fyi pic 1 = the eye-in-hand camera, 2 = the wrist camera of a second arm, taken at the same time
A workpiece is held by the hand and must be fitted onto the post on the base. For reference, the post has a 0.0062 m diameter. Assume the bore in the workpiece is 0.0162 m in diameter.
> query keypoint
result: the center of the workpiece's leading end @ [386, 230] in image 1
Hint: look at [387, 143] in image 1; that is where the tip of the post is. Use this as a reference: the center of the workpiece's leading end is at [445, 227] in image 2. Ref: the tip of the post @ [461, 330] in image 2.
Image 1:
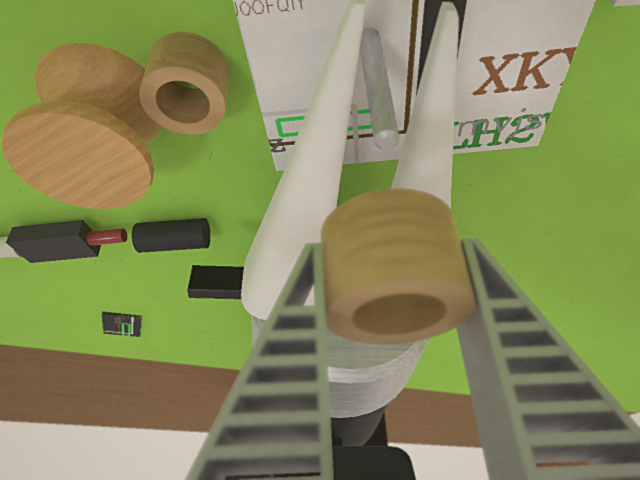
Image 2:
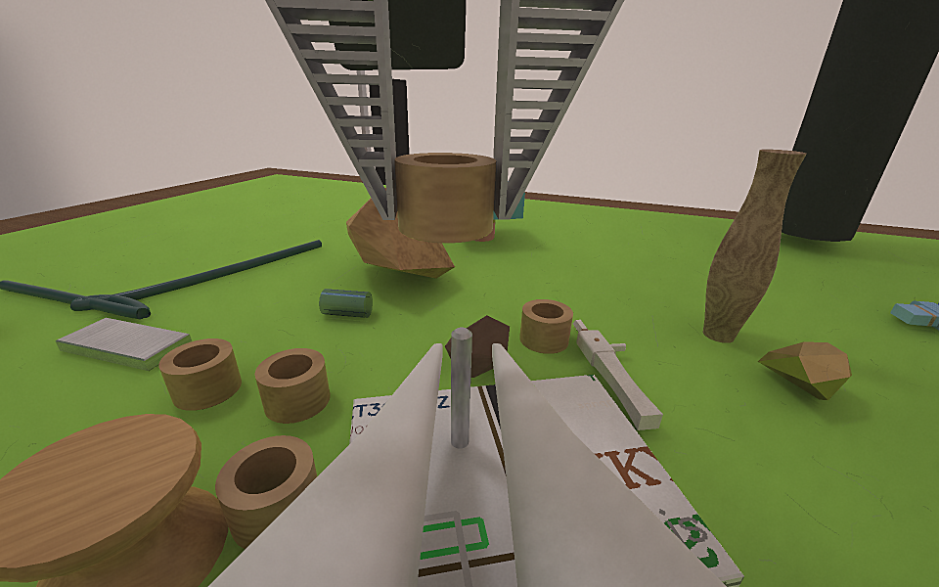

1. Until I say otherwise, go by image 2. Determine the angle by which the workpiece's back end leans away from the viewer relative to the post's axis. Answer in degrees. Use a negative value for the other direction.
0
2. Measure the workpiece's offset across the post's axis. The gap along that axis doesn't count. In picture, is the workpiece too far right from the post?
No
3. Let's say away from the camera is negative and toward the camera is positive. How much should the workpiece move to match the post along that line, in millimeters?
+5 mm
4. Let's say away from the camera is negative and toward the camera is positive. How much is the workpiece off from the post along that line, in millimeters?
-5 mm
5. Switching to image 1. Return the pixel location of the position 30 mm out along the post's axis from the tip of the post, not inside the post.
[405, 247]
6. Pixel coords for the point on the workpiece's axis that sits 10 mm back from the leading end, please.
[392, 275]
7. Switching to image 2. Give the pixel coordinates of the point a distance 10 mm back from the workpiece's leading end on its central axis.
[445, 190]
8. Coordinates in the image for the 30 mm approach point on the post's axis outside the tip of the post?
[463, 232]
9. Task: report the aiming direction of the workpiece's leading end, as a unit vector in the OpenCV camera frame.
[-0.02, 0.90, 0.44]
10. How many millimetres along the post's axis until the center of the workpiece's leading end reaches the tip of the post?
30 mm
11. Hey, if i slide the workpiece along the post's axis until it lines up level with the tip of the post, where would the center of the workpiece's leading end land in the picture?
[446, 322]
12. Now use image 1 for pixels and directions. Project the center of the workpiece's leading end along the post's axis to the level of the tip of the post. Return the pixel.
[371, 126]
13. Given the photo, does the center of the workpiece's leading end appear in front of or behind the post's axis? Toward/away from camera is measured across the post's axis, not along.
In front
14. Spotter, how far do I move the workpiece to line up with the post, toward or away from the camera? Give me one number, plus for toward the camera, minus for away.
-6 mm
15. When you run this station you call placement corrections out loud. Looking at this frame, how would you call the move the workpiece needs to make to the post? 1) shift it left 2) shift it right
2
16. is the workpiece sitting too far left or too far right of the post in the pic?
too far left
